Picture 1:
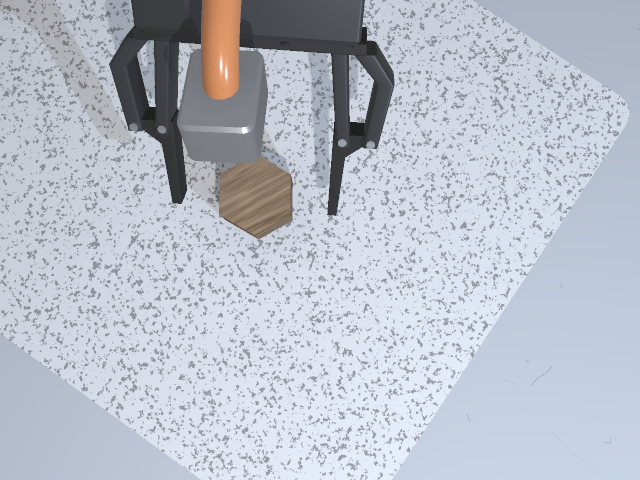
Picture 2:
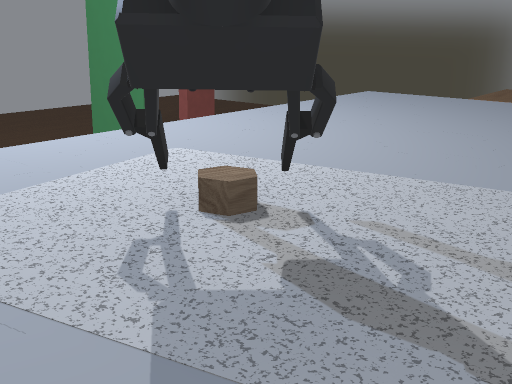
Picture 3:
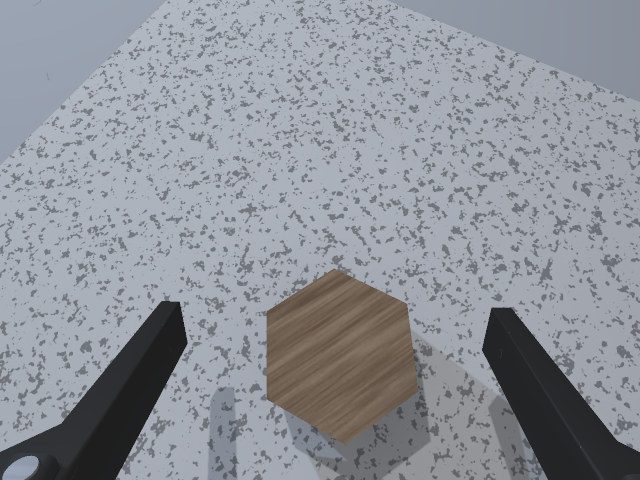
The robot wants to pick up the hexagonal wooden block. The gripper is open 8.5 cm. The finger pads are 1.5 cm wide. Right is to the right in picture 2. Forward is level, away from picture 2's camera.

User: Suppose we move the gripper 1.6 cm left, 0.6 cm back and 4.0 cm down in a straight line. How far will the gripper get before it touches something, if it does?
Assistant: About 3.1 cm
